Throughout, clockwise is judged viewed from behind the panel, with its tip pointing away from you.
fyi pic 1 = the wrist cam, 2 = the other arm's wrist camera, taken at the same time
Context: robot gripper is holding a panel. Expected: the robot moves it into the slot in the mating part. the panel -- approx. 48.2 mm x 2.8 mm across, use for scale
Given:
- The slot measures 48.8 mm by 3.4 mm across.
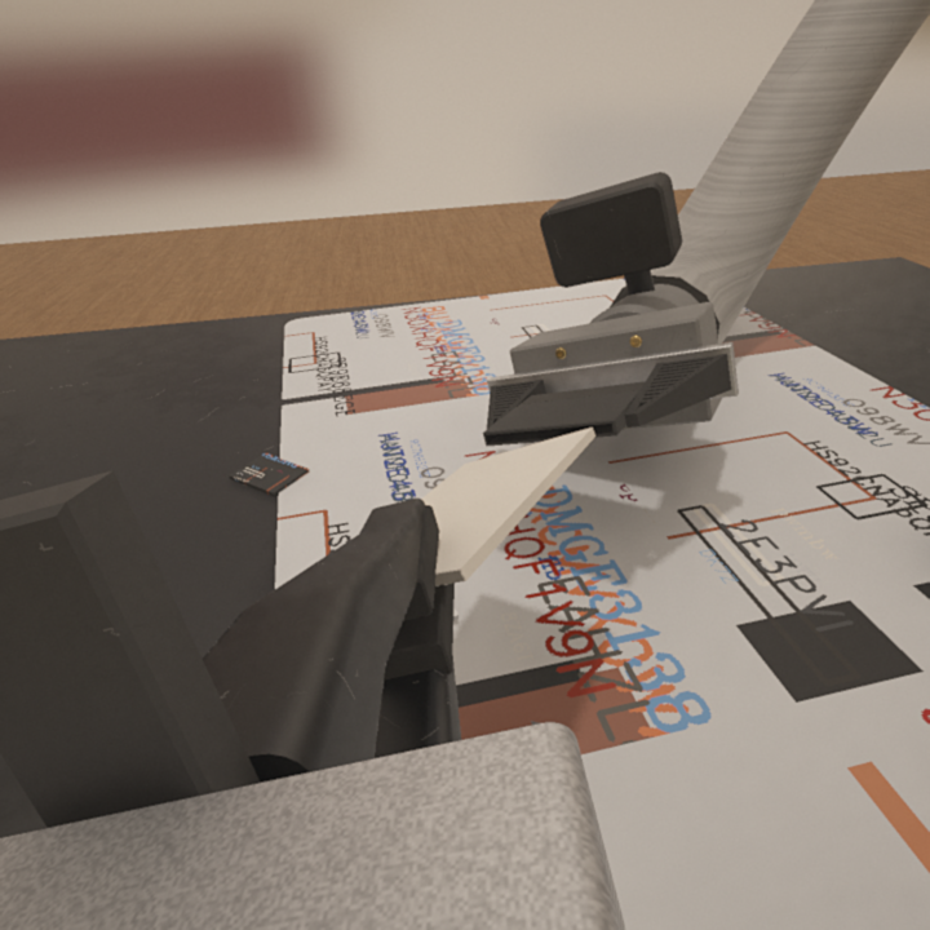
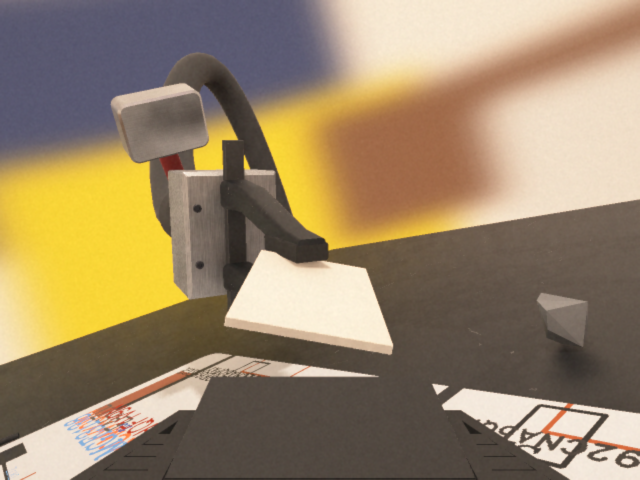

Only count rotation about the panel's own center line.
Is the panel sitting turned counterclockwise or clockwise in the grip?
counterclockwise
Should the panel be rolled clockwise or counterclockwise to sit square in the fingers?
clockwise
